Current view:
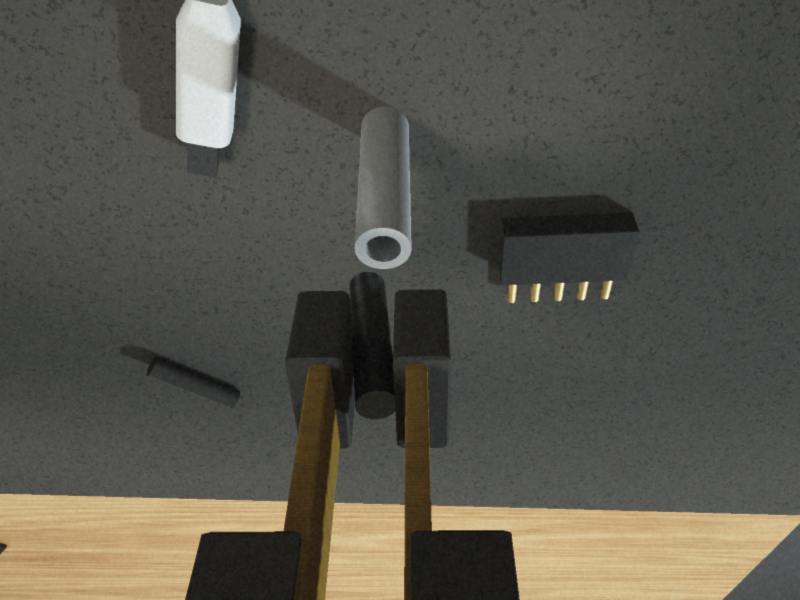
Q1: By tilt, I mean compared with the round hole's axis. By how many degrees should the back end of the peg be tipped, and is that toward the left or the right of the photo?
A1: 4°, toward the left.

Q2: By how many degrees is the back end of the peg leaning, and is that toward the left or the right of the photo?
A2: 4°, toward the right.

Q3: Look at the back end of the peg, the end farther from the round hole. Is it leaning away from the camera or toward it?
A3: Toward it

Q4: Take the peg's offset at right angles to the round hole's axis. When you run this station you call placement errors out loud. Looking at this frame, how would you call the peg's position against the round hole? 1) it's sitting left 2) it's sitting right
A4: 1

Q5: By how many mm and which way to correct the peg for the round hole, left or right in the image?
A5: 3.5 mm right

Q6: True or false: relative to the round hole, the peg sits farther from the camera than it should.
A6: True

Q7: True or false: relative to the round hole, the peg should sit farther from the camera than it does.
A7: False
